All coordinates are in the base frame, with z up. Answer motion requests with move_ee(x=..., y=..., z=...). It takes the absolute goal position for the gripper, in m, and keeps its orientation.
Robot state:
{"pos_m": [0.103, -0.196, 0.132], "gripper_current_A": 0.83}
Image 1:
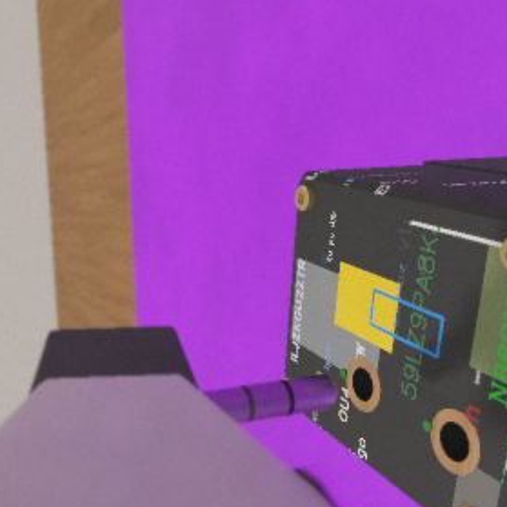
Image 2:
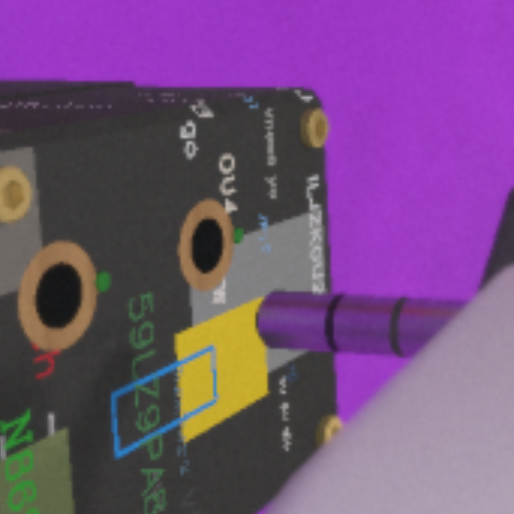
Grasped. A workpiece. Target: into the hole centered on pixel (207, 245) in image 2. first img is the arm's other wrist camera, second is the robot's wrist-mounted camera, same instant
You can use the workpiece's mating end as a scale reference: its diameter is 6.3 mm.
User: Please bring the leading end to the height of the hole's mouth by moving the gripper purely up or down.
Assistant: move_ee(x=0.103, y=-0.196, z=0.117)

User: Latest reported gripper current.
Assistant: 0.83 A
